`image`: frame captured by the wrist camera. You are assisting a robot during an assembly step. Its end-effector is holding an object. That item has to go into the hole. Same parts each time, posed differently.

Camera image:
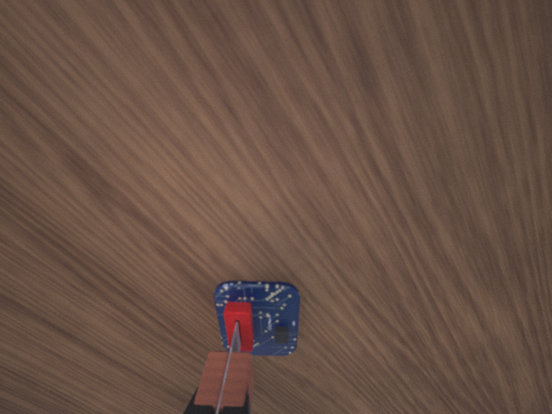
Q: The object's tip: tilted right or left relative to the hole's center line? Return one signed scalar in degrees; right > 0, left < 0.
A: 0
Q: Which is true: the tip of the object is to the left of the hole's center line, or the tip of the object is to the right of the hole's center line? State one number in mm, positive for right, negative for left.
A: 0
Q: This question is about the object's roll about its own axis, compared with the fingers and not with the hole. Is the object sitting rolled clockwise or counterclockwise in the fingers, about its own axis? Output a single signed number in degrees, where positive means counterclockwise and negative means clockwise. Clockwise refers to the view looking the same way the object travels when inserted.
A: 0
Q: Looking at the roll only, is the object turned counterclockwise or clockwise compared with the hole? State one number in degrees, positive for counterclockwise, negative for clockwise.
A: 0
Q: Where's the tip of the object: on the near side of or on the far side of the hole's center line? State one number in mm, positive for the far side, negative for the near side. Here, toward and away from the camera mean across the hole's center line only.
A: 0
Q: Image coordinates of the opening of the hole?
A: [238, 333]
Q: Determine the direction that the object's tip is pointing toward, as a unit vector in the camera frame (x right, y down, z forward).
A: [0.03, -0.43, 0.90]

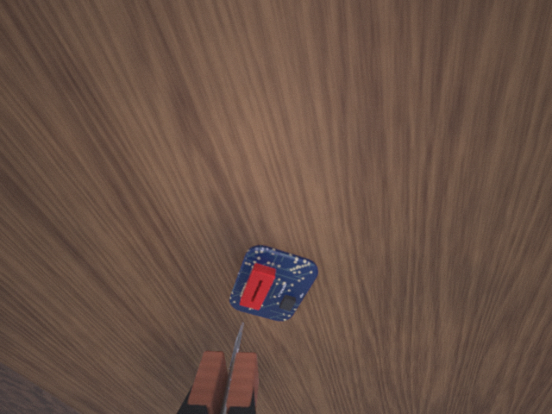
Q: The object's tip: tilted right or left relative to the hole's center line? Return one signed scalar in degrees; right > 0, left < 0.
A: 1
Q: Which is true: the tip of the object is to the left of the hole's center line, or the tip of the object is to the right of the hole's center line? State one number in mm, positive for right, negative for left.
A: -4
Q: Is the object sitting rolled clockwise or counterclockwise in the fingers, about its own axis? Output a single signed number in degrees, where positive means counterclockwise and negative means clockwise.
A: -17
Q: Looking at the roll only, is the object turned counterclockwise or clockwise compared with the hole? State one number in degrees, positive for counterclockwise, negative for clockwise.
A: 3
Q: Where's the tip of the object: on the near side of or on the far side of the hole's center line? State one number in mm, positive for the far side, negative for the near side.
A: 7
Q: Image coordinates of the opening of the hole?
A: [256, 292]
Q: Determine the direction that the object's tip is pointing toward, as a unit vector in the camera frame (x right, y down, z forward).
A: [0.06, -0.46, 0.89]

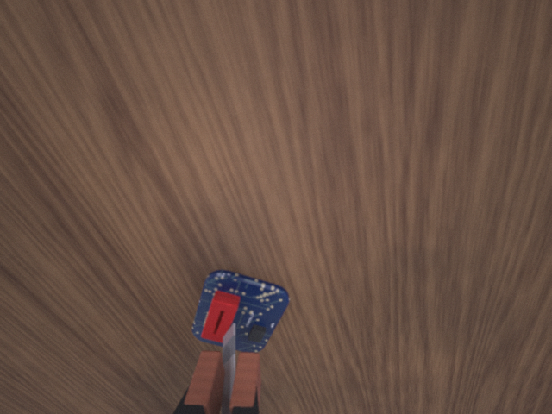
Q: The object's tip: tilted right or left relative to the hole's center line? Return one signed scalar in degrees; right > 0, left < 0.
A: -15
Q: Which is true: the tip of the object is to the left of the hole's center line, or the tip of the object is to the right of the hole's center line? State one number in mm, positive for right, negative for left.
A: 5
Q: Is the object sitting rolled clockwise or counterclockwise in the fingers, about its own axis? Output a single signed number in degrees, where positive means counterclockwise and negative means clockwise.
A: -25
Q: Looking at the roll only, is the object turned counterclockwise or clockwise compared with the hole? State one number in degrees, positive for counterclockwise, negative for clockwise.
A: -3
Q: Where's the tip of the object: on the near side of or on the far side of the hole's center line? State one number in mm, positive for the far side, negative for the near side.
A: 0
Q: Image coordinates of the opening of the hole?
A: [218, 323]
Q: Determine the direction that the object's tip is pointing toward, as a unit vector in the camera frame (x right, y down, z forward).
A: [-0.15, -0.68, 0.72]

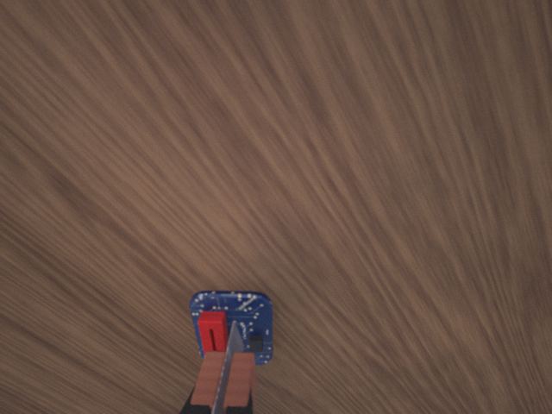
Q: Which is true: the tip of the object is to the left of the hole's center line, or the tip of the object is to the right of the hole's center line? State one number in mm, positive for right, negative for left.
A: 10
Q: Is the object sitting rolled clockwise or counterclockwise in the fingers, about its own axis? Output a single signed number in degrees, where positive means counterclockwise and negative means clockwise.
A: 10
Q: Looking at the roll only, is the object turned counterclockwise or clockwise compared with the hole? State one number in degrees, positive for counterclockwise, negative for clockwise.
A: 10
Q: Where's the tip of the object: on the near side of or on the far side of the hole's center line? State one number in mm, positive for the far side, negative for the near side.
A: -9
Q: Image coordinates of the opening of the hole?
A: [213, 342]
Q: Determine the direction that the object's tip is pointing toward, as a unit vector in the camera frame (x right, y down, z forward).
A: [0.03, -0.43, 0.90]

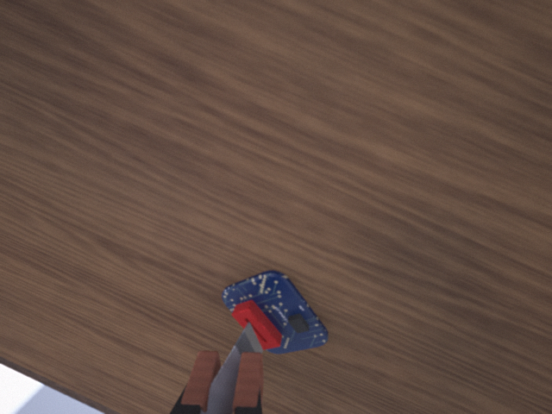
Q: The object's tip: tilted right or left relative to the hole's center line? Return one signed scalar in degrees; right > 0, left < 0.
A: 12
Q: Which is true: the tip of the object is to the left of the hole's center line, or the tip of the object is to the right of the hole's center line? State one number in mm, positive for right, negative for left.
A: 1
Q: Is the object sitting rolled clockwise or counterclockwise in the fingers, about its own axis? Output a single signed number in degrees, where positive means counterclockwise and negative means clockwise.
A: 21
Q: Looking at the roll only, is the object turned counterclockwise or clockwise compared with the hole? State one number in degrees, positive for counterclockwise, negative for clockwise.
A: -13
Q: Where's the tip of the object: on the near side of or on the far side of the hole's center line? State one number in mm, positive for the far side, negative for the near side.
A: -4
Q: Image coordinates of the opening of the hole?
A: [256, 331]
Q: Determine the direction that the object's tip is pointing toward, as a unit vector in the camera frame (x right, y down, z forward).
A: [0.40, -0.39, 0.83]

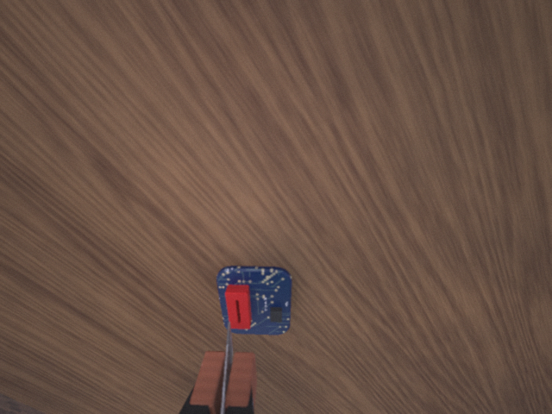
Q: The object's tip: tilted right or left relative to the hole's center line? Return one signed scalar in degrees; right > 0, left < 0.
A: -8
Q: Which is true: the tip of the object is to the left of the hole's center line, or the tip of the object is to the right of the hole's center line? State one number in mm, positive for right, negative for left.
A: -1
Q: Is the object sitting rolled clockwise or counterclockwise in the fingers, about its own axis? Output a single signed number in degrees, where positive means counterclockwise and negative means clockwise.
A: 1
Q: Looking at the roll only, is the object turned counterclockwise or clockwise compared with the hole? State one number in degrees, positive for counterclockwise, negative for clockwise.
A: 0
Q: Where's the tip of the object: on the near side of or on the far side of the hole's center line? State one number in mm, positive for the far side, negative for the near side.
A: -1
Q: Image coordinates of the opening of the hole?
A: [238, 312]
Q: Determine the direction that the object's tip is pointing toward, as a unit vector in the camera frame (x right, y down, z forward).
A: [-0.14, -0.30, 0.94]

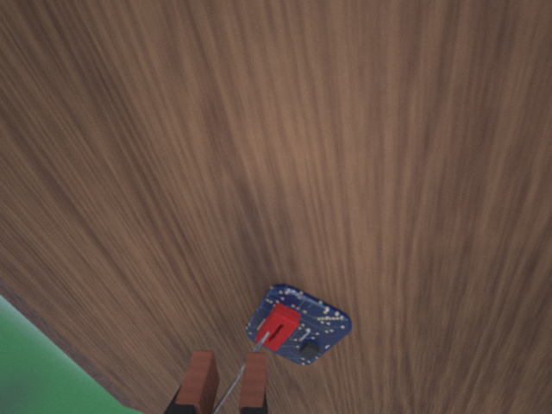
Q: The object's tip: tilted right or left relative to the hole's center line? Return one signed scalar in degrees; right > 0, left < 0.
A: 18
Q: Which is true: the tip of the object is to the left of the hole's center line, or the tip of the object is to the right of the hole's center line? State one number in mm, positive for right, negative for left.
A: -4
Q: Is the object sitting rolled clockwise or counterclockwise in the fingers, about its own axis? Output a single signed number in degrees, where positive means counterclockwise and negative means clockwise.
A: -19
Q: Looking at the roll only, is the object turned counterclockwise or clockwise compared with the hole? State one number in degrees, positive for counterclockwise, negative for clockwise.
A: 1
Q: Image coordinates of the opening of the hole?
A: [274, 334]
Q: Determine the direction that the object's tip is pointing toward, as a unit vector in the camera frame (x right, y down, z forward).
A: [0.56, -0.48, 0.67]
